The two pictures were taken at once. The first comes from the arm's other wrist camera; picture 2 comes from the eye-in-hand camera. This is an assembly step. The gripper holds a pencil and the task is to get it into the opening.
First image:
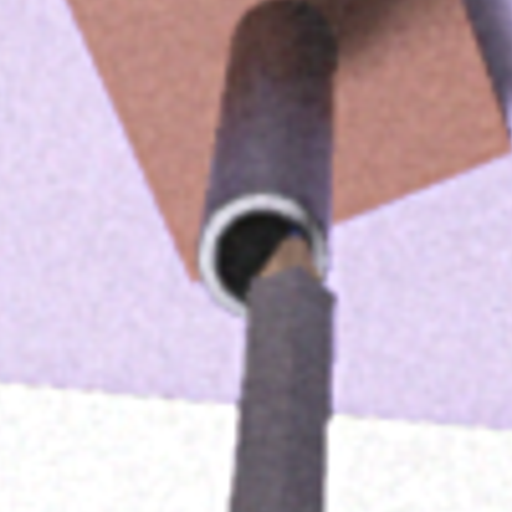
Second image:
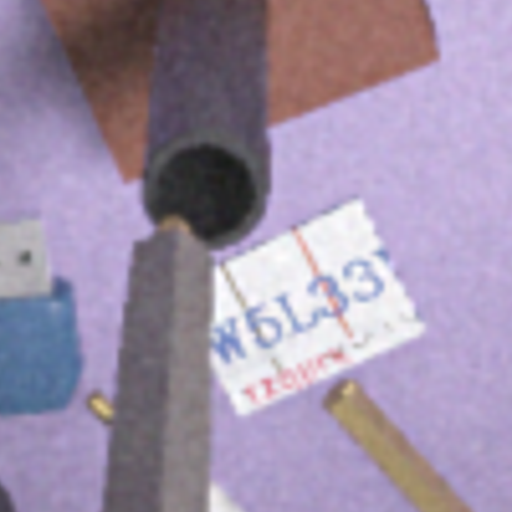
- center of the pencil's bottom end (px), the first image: (296, 233)
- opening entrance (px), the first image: (263, 259)
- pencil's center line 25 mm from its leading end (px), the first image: (288, 341)
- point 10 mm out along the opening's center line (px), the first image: (260, 292)
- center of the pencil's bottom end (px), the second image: (173, 217)
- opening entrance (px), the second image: (205, 192)
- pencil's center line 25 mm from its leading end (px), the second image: (168, 293)
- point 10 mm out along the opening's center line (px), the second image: (203, 229)
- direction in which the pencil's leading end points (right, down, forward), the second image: [0.03, -0.52, 0.86]
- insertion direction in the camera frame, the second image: [0.04, -0.59, 0.80]
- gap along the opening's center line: 0.000 m
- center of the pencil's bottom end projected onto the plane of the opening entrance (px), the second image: (173, 217)
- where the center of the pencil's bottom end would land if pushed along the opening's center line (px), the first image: (296, 232)

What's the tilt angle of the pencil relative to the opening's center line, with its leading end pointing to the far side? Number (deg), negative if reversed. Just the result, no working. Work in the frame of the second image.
+5

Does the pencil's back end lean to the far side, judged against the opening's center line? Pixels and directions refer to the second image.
no

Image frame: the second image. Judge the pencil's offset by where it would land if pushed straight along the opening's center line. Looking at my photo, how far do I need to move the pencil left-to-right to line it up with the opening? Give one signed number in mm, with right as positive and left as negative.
+3 mm

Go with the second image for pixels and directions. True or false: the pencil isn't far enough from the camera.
False

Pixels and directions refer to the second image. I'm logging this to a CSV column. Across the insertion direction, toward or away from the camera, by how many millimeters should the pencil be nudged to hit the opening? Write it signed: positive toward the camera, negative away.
3

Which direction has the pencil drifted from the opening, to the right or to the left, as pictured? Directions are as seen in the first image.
It has drifted to the right.

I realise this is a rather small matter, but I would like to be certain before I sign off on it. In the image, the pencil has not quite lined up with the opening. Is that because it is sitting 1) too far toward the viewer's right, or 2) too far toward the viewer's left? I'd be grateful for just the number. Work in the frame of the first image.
1
